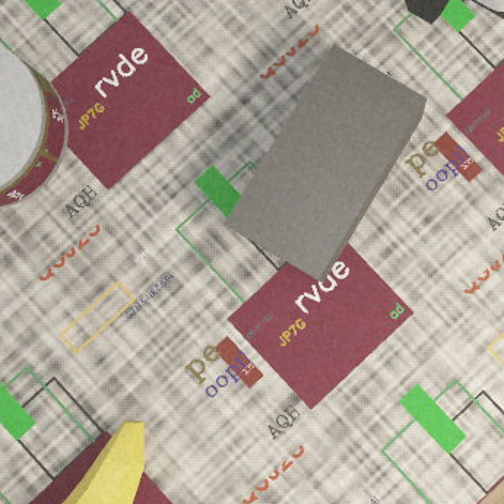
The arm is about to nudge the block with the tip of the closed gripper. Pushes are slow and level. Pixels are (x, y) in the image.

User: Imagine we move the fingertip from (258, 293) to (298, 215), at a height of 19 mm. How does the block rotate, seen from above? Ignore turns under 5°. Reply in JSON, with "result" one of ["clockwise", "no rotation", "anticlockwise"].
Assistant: {"result": "no rotation"}
